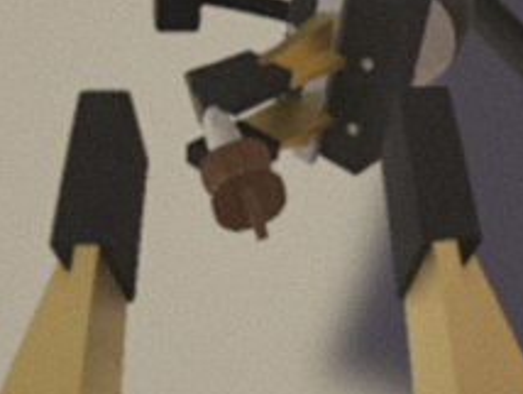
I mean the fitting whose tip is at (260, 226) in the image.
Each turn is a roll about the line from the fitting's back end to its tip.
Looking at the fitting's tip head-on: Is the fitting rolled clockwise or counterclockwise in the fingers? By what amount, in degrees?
19 deg counterclockwise
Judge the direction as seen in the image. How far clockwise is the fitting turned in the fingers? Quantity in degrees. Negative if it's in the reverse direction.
-19
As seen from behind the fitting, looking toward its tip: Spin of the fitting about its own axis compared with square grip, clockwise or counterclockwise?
clockwise
